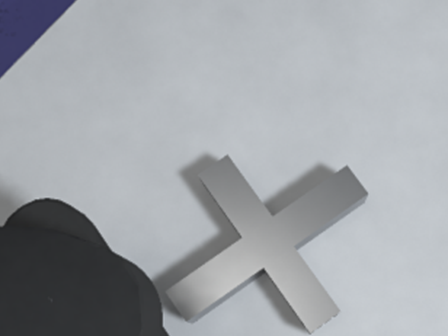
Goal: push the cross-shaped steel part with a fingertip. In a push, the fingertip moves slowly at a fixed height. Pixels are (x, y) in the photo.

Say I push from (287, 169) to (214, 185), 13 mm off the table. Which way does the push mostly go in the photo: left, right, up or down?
left

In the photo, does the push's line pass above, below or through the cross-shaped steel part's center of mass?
Above it

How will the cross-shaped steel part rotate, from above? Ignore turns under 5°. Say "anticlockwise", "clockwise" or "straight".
anticlockwise
